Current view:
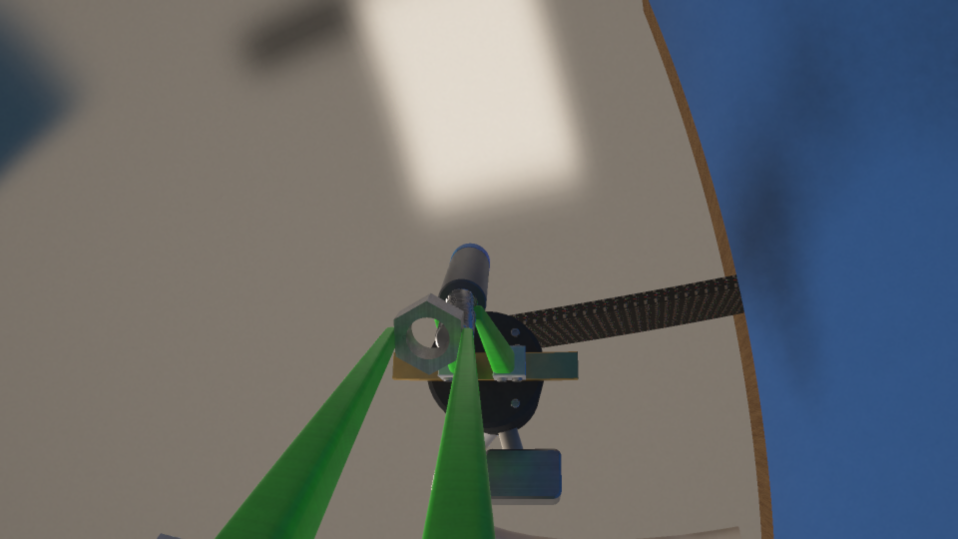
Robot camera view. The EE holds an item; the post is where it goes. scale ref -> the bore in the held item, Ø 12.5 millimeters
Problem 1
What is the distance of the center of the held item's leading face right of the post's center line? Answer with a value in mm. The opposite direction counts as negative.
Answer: -7.4
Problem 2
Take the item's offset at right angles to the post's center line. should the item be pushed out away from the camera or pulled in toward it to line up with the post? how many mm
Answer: pushed out away from the camera, 2.4 mm
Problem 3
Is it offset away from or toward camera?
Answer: Toward
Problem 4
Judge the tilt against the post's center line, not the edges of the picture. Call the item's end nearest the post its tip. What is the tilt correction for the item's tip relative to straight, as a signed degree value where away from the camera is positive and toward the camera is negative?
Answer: -6°
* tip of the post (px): (454, 339)
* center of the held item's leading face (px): (432, 328)
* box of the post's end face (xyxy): [435, 322, 472, 356]
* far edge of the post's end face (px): (449, 355)
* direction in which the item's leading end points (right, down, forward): [0.03, -0.18, 0.98]
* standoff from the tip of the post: 1.3 mm
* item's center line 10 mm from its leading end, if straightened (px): (427, 342)
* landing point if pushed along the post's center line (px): (432, 326)
